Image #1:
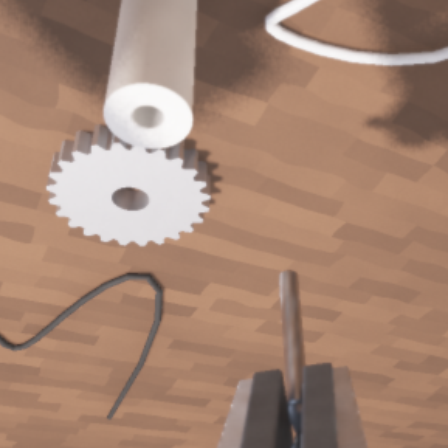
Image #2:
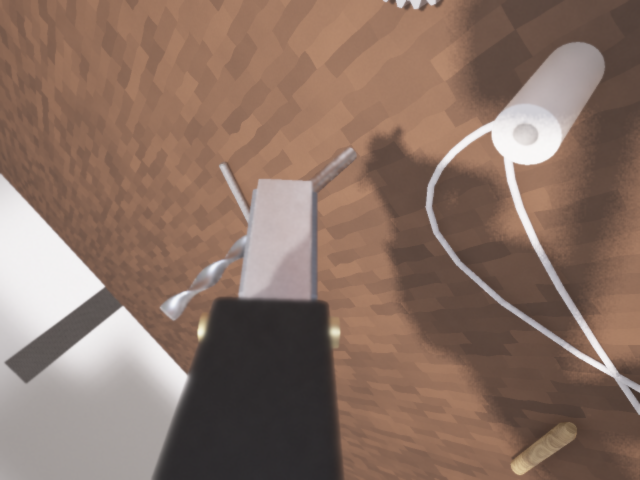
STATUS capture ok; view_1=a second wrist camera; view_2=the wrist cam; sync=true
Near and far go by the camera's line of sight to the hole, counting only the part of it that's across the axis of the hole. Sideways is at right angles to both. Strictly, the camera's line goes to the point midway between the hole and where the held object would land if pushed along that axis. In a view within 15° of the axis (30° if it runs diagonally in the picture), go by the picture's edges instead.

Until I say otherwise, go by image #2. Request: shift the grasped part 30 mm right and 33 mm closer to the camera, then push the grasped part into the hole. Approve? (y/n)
Yes. It's already straight, so go ahead.
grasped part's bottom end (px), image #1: [288, 274]
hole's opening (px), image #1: [148, 118]
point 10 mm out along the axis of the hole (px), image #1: [144, 156]
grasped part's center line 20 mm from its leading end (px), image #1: [294, 355]
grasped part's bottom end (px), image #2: [351, 153]
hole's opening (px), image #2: [524, 135]
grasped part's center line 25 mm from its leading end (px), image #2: [298, 199]
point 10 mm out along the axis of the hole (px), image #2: [509, 155]
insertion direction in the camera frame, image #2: [0.60, -0.60, 0.53]
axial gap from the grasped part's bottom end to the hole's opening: 12 mm
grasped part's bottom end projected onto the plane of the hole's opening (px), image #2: [373, 134]
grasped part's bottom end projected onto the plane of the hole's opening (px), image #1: [285, 231]
